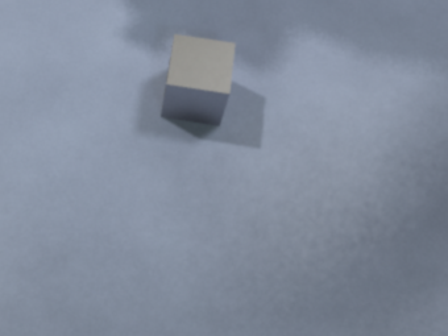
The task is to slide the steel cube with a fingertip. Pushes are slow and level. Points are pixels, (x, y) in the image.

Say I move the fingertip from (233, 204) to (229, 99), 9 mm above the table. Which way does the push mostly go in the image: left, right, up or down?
up

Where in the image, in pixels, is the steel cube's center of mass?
(197, 80)

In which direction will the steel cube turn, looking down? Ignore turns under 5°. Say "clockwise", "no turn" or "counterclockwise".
counterclockwise
